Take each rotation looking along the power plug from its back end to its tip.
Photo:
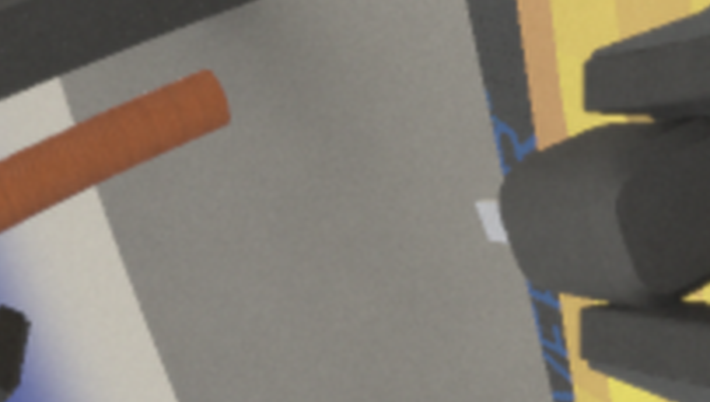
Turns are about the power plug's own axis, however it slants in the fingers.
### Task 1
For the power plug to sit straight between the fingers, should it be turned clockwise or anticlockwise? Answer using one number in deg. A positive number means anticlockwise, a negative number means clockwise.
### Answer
-24

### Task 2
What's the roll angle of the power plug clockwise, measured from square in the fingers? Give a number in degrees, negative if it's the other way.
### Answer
-24

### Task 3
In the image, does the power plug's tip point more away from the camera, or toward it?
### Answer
Away
